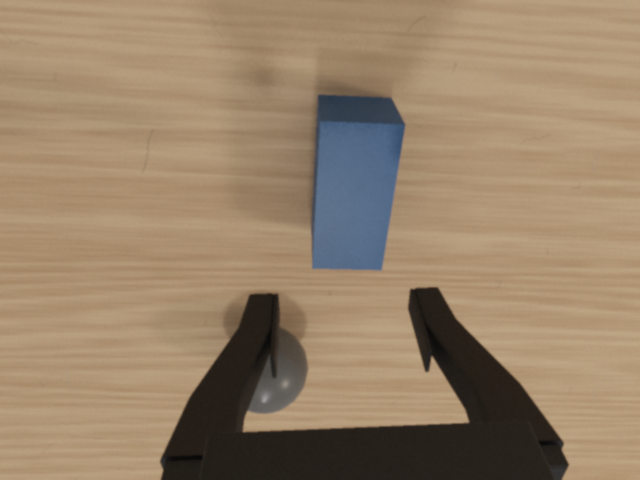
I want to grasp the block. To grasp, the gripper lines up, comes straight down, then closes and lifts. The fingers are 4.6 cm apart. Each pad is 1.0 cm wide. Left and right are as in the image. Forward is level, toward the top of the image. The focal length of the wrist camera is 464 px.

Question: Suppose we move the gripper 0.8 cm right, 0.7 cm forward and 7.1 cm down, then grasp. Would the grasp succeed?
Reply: Yes

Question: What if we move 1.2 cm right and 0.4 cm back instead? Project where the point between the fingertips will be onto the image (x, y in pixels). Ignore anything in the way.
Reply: (377, 308)

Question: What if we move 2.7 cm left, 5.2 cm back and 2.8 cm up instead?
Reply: (271, 460)

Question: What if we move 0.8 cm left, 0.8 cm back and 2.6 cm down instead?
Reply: (318, 272)

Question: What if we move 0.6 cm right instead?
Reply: (361, 300)
